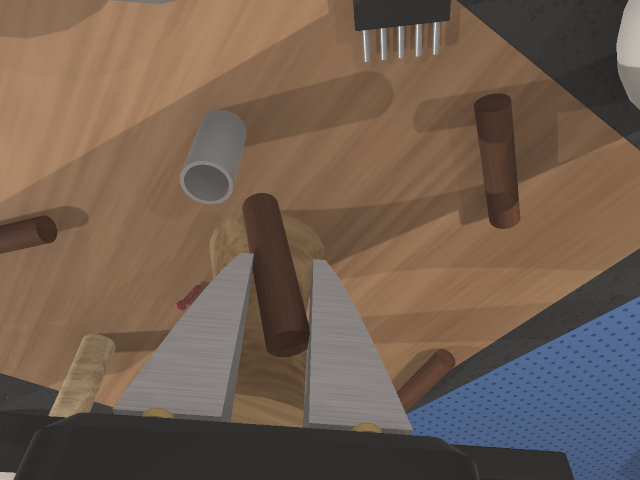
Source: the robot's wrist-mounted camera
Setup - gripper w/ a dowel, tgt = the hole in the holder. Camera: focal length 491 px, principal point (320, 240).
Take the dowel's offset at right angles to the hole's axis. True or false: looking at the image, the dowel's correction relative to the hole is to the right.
False
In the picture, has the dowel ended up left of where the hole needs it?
No
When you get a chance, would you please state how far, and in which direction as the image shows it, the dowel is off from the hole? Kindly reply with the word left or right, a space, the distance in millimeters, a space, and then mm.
right 17.1 mm
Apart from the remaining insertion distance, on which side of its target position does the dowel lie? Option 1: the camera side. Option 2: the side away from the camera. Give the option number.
2
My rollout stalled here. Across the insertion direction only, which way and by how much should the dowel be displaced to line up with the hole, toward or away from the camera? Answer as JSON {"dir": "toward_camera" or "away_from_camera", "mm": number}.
{"dir": "toward_camera", "mm": 2.5}
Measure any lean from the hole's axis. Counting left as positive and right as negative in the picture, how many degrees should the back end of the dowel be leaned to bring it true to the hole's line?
14°
